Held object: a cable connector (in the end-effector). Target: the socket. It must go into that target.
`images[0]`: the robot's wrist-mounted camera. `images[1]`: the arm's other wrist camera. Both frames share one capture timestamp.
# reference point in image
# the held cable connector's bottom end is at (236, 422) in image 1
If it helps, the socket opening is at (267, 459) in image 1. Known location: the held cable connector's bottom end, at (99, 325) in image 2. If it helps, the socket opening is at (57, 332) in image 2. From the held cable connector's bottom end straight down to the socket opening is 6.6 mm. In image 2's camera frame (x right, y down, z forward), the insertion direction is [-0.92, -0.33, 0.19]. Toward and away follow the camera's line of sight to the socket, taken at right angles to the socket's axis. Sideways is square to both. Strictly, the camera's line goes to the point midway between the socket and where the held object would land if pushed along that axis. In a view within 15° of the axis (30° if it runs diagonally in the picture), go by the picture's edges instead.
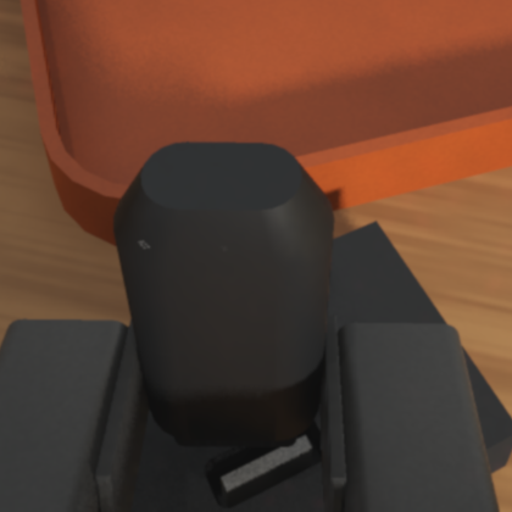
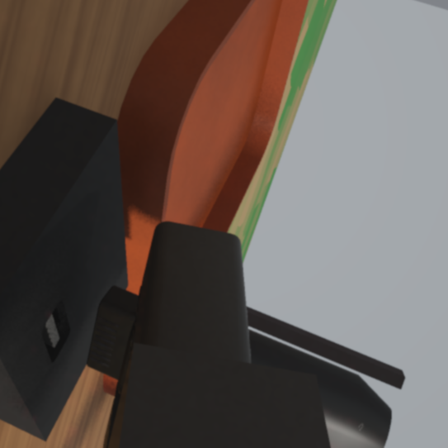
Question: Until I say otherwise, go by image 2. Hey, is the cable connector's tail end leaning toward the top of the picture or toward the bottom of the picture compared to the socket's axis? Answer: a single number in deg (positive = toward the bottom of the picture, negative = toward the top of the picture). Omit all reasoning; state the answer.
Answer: 0

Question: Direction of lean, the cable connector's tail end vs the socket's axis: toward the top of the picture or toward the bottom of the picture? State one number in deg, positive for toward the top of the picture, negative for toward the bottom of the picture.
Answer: 0

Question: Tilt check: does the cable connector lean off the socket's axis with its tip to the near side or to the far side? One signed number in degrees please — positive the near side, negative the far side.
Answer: 0

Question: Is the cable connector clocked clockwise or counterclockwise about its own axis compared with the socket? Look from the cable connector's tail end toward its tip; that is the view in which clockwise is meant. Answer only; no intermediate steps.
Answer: Clockwise

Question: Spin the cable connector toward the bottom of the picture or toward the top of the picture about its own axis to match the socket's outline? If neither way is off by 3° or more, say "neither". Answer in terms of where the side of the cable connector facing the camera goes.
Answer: Down
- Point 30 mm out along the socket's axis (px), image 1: (265, 335)
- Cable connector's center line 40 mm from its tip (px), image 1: (224, 223)
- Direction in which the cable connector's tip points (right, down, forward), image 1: [-0.02, 0.72, 0.69]
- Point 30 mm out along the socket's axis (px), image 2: (223, 406)
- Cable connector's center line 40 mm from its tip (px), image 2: (332, 427)
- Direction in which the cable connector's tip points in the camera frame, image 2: [-0.92, -0.33, 0.19]
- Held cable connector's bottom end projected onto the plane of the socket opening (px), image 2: (64, 310)
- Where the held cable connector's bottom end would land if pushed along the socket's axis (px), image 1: (238, 446)
